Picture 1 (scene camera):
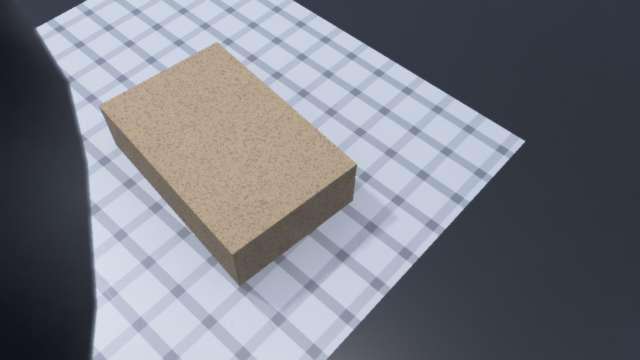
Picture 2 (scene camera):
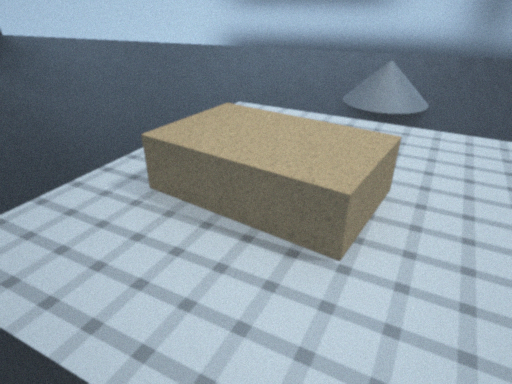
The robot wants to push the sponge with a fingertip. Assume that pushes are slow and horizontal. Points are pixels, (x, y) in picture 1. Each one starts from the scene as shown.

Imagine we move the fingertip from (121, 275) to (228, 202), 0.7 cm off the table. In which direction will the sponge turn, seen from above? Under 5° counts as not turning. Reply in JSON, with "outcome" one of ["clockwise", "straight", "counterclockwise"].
{"outcome": "counterclockwise"}

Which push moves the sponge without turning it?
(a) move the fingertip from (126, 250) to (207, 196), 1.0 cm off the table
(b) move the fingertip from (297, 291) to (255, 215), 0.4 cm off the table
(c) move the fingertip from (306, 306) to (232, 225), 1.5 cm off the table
(b)

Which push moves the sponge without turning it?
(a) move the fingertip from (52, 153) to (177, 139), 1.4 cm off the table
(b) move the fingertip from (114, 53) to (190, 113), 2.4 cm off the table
(b)

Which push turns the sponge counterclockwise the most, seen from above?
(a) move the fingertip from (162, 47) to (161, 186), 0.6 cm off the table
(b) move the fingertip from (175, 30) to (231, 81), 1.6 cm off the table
(a)

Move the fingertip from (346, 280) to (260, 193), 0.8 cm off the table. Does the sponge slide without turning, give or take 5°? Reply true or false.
true

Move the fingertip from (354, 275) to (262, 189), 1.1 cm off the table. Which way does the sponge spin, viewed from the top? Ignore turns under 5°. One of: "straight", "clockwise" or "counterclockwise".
straight
